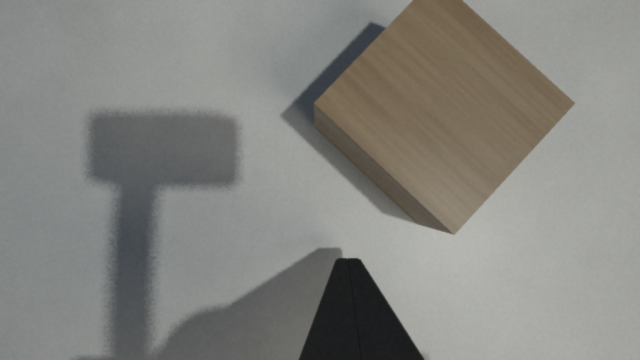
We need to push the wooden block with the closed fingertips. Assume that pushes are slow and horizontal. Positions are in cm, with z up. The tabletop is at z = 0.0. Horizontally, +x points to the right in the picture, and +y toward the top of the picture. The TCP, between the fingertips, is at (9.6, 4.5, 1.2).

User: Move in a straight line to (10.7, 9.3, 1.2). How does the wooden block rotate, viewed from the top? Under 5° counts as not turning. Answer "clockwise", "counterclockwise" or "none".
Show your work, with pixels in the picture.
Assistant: The push goes from (347, 263) to (380, 121).
In the picture, it goes mostly up.
The center of mass is at (425, 117). Projected to the push's height, it's at (419, 121).
The push's line passes left of the center of mass.
Pushing up, left of the center of mass, turns it clockwise.
Answer: clockwise

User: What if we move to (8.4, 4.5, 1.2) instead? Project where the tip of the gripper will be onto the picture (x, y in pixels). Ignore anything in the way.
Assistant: (311, 263)

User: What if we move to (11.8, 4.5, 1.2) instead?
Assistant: (411, 263)
